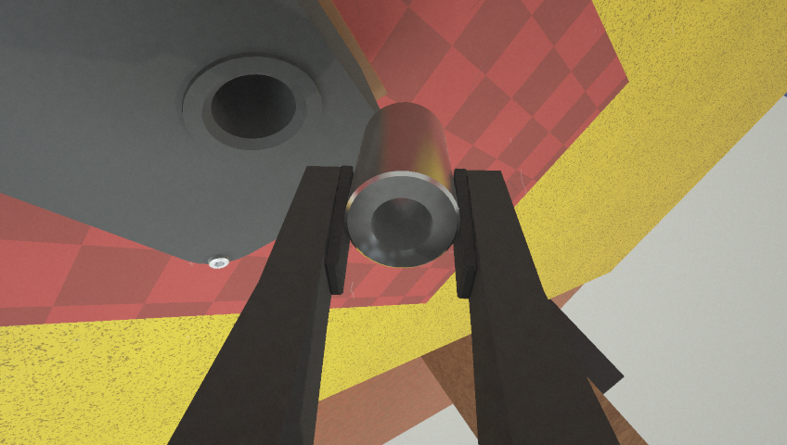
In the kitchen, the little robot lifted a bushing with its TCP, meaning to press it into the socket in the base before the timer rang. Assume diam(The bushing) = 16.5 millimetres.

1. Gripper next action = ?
Swing the bushing's rear end 15.7° right and 29.5° to the far side, pivoting on its leading end. Move the bushing 26.1 mm left and 4.4 mm to the near side. Then push it straight in.
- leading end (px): (404, 142)
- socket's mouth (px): (256, 114)
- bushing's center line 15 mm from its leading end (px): (403, 176)
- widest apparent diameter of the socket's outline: 86 px
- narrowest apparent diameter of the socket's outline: 63 px
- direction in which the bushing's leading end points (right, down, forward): [0.03, -0.54, 0.84]
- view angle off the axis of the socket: 42.5°
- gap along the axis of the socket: 16.2 mm
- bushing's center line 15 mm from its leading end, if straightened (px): (432, 201)
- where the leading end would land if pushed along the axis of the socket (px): (378, 89)
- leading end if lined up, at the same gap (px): (271, 174)
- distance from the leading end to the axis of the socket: 26.5 mm
